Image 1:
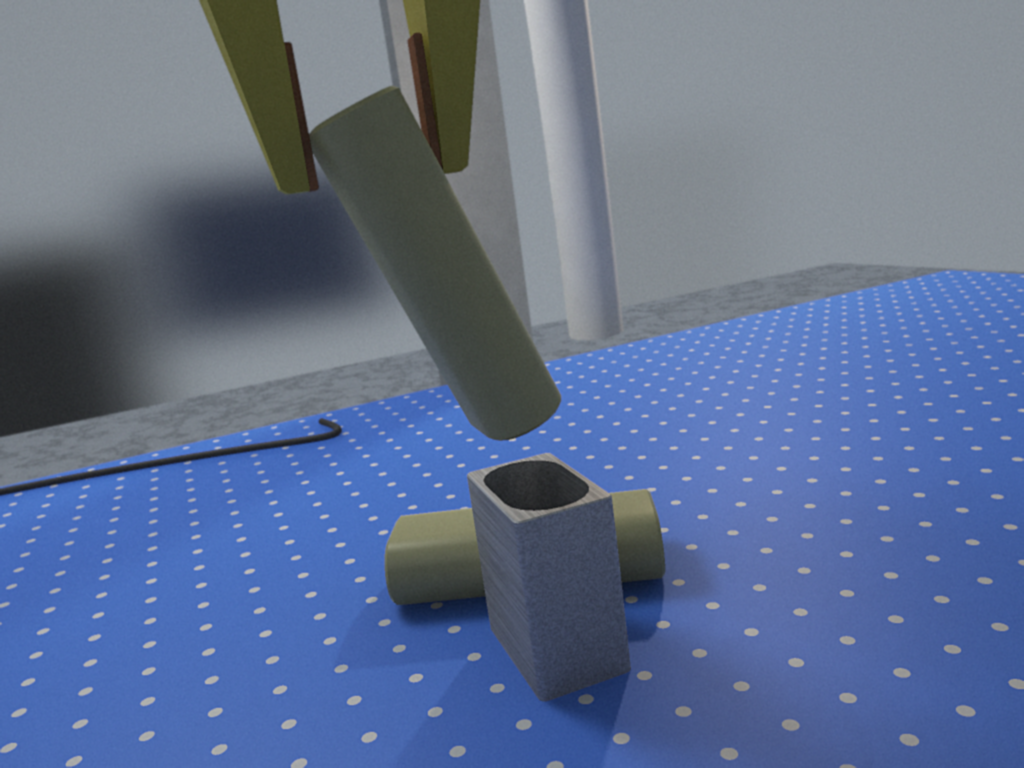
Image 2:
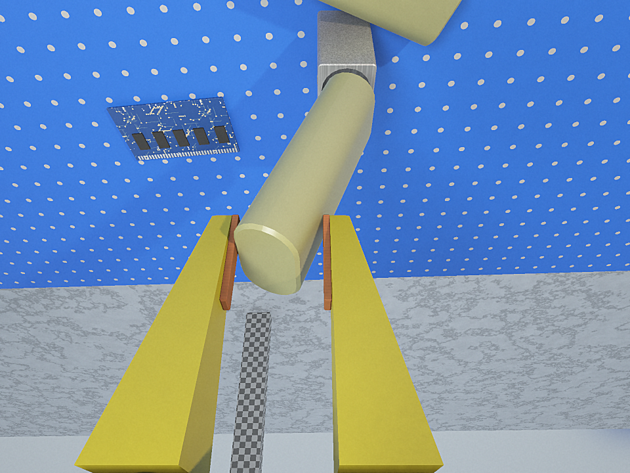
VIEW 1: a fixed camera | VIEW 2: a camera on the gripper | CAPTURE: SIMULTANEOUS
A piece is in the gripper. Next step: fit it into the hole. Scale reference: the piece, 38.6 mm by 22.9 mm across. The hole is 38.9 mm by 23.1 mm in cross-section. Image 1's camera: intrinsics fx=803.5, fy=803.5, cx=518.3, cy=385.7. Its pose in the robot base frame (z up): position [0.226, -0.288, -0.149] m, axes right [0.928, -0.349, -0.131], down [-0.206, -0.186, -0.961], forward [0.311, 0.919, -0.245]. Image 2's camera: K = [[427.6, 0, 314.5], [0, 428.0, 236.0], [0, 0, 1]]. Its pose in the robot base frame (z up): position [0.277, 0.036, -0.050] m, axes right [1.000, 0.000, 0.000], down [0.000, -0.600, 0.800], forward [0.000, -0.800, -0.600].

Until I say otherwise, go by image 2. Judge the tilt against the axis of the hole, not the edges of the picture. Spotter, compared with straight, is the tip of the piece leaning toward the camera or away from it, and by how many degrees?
Away from the camera, 3.3°
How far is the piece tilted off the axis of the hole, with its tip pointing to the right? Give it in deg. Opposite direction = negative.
20.4
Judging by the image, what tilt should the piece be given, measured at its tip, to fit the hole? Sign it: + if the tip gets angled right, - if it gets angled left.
-20.4°
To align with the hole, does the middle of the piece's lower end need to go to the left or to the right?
Left
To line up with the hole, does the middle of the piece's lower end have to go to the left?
Yes
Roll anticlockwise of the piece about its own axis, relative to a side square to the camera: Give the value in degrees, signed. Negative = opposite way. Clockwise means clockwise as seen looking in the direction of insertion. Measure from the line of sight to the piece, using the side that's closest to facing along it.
19.8
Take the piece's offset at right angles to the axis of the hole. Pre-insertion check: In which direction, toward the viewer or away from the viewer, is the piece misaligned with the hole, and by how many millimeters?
Toward the viewer, 9.6 mm
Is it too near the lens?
Yes
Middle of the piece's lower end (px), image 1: (515, 412)
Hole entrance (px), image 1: (534, 483)
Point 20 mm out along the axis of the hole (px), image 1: (524, 413)
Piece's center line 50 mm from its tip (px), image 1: (427, 253)
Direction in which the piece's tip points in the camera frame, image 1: [0.45, 0.83, 0.33]
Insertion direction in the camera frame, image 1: [0.13, 0.96, 0.24]
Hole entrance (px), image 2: (344, 104)
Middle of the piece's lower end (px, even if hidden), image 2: (349, 110)
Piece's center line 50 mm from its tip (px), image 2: (309, 185)
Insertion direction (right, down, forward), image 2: [0.00, -0.80, 0.60]
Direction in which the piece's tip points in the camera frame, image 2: [0.35, -0.74, 0.57]
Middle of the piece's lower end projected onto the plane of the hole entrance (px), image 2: (347, 87)
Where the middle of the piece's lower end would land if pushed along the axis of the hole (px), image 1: (523, 472)
